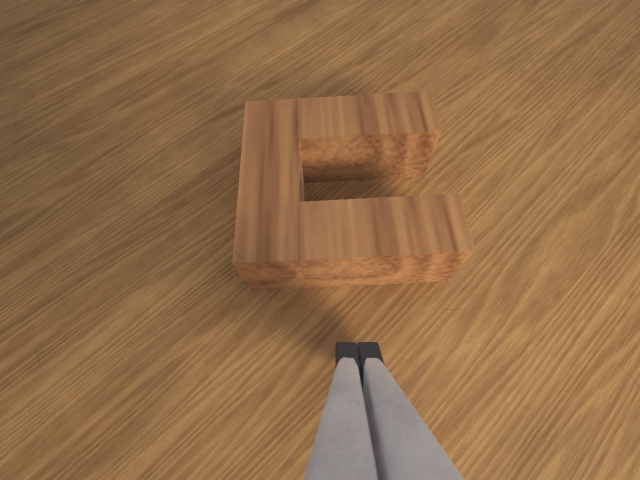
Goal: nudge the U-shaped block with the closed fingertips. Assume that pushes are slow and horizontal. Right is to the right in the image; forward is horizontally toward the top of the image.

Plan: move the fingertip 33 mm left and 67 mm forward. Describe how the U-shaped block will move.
It slides, and turns clockwise by about 20° (seen from above).

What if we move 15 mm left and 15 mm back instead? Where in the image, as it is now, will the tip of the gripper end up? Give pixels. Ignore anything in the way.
[319, 398]
